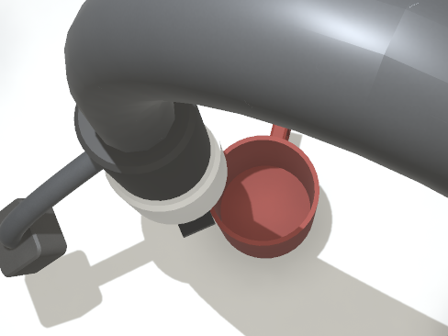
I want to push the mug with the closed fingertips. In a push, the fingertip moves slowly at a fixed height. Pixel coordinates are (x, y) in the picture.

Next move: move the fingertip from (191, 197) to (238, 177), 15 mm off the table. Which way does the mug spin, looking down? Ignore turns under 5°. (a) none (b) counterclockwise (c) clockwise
c
